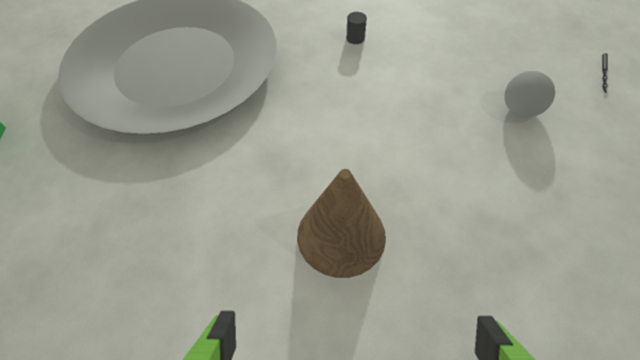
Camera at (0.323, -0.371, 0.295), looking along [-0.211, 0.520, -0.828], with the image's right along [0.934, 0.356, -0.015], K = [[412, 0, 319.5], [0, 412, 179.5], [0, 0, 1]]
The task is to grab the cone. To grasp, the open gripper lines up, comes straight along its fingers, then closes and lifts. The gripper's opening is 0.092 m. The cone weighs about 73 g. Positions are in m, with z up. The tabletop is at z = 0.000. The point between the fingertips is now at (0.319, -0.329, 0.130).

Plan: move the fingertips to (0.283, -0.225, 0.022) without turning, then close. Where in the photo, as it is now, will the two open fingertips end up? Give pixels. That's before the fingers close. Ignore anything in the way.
(283, 216) and (405, 218)

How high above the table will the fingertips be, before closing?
0.022 m

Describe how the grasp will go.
It's held firmly, and lifts cleanly.
